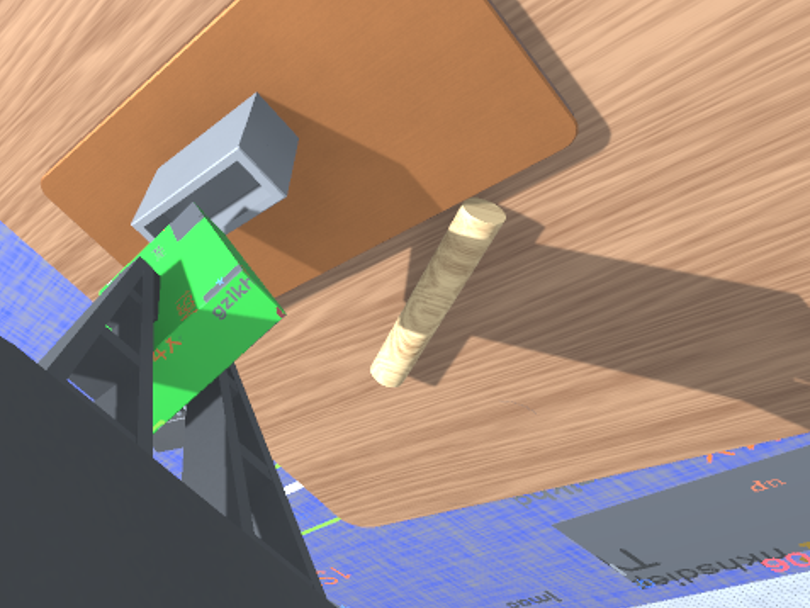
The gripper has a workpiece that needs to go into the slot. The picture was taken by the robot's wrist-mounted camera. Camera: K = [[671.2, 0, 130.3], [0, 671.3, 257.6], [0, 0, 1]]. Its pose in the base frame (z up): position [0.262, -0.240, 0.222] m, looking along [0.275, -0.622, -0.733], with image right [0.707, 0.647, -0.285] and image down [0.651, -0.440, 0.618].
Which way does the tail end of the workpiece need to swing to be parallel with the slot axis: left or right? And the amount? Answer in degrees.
left, 11°
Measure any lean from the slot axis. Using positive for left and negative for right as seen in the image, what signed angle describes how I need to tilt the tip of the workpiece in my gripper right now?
-11°
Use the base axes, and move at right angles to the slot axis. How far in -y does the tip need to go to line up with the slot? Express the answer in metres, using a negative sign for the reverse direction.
-0.0115
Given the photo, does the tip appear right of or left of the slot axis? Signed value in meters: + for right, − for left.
-0.0058
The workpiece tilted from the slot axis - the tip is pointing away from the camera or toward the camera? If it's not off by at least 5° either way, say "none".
away
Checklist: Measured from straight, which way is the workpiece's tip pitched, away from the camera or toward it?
The tip is pitched 29° away from the camera.
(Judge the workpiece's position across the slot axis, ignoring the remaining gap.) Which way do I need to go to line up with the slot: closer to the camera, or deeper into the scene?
Closer to the camera.
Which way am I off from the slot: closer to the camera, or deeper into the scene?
Deeper into the scene.
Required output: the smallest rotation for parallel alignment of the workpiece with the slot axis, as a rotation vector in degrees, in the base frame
[31, 3, 0]
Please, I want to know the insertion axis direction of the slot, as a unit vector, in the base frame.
[0.00, 0.00, -1.00]
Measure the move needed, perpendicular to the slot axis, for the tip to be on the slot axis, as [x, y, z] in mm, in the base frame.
[0.3, 11.5, 0.0]
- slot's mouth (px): [204, 212]
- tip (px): [161, 262]
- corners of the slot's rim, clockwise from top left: [143, 227], [237, 160], [271, 195], [175, 257]
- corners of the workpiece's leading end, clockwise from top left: [99, 291], [193, 201], [224, 233], [130, 321]
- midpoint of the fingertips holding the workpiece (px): [172, 303]
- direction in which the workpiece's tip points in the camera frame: [-0.05, -0.27, 0.96]
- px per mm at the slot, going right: 3.8
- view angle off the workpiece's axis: 17°
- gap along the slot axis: 0.0138 m
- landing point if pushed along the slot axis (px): [173, 231]
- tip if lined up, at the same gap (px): [192, 243]
